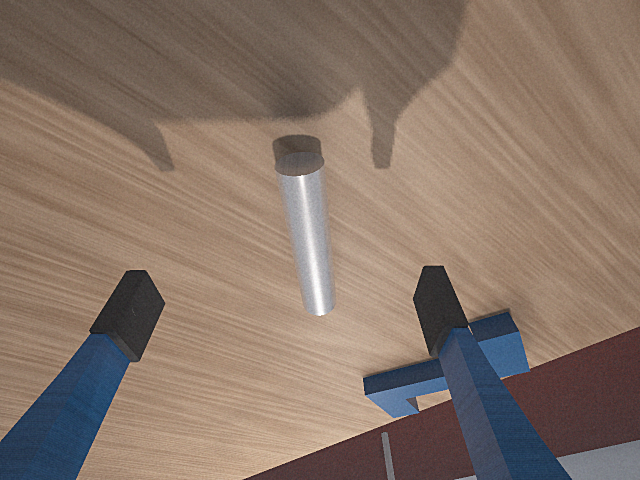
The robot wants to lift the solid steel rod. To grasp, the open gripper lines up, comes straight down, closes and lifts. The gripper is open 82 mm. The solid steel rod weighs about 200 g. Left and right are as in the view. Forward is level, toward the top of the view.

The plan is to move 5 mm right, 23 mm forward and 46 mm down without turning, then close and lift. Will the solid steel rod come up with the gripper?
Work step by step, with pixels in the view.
Open fingertips: (196, 154) and (412, 151)
Their height above the table: 8 mm
Way in: clear.
The fingers overlap it by 12 mm from their tips.
Width at the pads: 18 mm
Once gripped, the pads press on it head-on.
Weight: about 200 g
Center of mass: (311, 246), 43 mm horizontally from the middle of where it's gripped
The pads can hold that.
Answer: Yes.

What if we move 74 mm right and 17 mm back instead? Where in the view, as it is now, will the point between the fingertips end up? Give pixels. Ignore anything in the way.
(497, 314)

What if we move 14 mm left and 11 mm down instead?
(247, 259)

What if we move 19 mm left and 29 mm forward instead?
(203, 212)

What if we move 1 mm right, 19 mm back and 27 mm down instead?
(296, 265)
